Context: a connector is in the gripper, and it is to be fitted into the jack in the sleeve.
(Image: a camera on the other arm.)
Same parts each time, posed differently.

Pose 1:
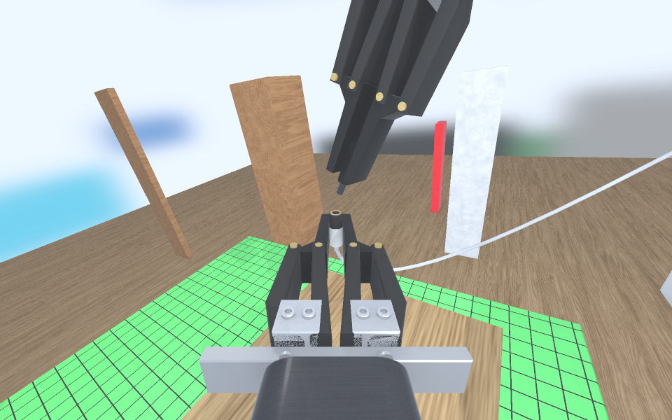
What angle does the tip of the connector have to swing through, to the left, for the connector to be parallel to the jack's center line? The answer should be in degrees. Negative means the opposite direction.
-19
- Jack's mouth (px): [335, 212]
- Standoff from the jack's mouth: 13.7 mm

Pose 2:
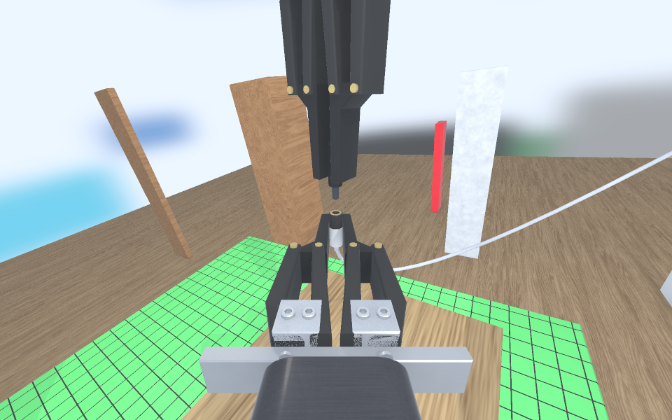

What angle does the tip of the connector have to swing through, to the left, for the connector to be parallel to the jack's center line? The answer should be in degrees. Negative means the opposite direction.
0
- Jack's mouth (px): [335, 212]
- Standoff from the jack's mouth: 11.8 mm

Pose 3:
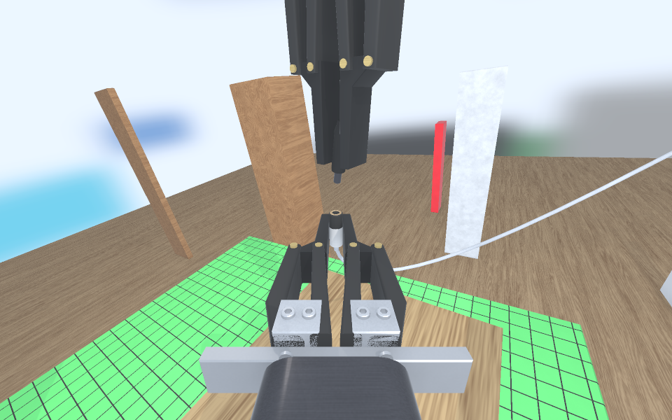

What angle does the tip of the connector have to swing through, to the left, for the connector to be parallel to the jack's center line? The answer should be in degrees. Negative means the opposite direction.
-5

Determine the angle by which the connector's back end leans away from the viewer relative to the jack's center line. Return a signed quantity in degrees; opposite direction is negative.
-16
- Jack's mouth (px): [335, 212]
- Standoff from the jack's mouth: 24.5 mm

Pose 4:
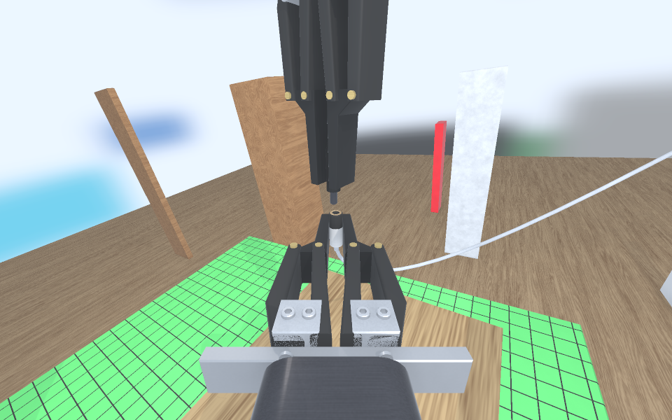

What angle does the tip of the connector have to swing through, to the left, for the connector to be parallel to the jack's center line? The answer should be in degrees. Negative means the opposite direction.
0
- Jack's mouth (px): [335, 212]
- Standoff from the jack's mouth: 8.6 mm

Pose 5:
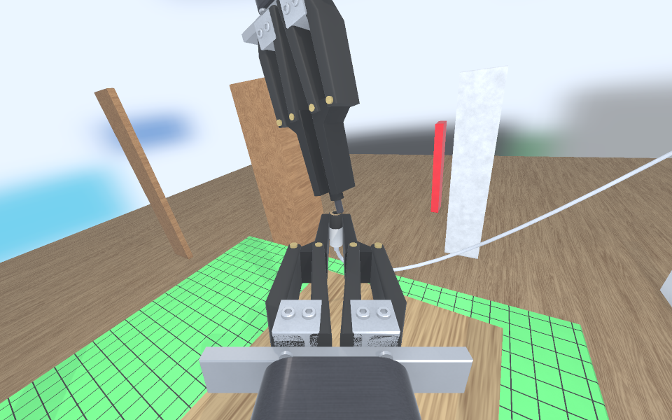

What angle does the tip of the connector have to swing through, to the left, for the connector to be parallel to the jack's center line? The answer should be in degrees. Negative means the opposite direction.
13
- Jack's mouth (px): [335, 212]
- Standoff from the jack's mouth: 1.4 mm

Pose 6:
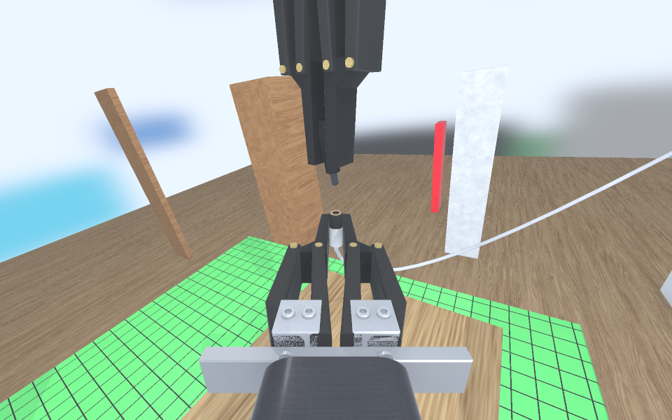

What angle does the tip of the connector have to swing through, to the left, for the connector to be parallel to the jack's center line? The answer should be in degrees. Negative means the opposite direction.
8

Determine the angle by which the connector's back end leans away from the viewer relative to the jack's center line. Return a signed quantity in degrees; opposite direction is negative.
-8
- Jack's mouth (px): [335, 212]
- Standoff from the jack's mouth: 23.8 mm

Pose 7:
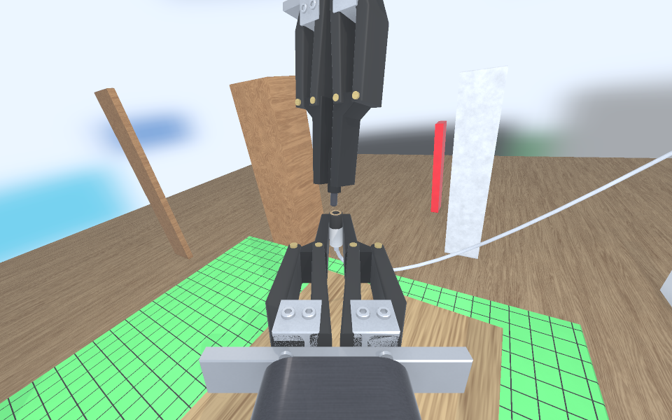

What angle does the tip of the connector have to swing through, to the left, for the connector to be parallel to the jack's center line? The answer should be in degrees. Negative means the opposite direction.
-3
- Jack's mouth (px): [335, 212]
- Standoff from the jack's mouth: 5.1 mm

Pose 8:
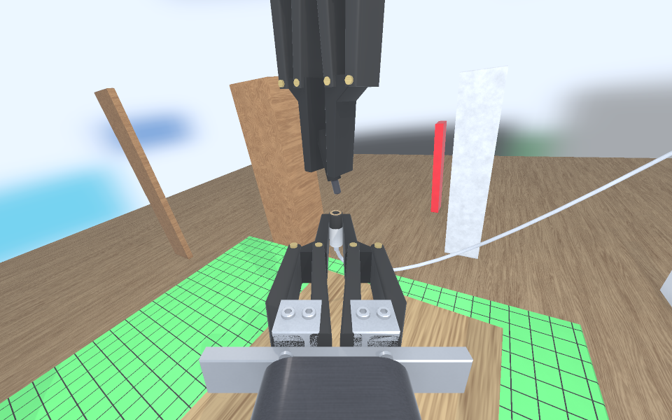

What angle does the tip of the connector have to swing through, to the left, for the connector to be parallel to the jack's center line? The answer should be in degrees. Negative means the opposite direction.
13

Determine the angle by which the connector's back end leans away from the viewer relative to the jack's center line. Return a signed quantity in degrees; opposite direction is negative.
11
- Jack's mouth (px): [335, 212]
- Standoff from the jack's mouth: 16.6 mm
